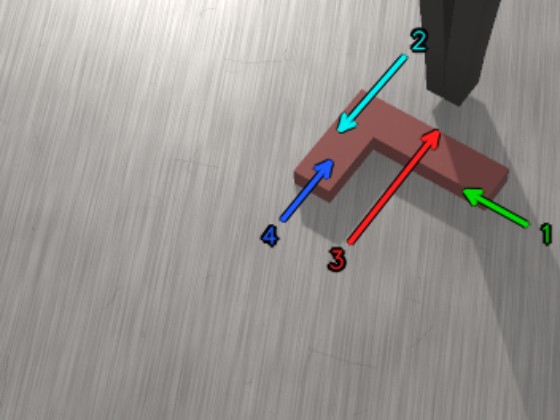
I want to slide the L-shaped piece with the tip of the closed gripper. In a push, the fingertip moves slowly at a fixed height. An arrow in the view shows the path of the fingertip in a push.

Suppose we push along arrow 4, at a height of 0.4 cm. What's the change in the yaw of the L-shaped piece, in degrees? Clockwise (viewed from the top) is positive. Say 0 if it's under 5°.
12
